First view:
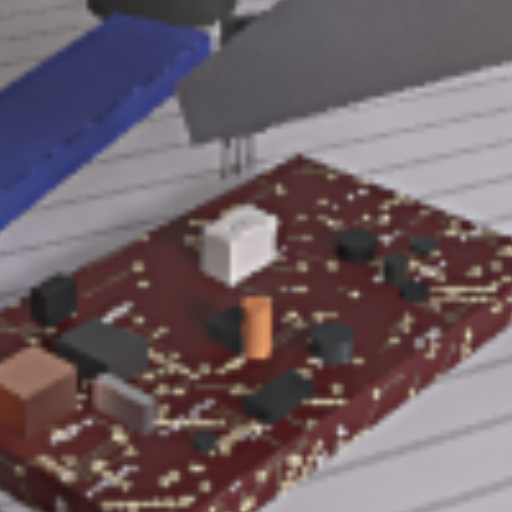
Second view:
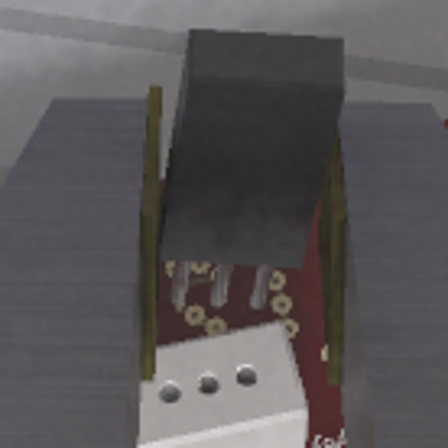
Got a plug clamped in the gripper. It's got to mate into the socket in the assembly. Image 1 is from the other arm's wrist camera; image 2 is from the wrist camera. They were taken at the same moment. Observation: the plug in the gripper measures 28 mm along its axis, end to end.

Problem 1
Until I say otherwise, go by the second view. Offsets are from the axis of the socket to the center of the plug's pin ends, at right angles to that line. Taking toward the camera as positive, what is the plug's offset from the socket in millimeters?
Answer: -2.0 mm
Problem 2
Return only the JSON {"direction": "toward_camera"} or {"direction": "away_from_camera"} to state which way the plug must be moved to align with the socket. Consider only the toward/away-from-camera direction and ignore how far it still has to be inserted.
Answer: {"direction": "toward_camera"}
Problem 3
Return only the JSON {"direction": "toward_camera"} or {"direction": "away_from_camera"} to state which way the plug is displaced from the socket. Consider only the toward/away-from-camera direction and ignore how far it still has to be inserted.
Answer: {"direction": "away_from_camera"}
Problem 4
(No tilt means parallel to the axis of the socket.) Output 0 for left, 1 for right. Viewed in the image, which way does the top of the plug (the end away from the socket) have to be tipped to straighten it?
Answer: 0
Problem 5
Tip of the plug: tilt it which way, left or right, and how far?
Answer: 5° to the right
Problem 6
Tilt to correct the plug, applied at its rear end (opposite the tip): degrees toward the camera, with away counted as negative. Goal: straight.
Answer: 3°
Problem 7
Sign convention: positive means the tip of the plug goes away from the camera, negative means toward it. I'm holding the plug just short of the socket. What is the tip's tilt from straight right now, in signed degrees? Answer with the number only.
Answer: -3
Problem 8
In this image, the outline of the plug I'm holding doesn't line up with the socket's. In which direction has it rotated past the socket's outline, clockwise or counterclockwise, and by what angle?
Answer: Clockwise, 14°.
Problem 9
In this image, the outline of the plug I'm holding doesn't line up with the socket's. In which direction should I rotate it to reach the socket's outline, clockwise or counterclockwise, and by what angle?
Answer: Counterclockwise, 14°.
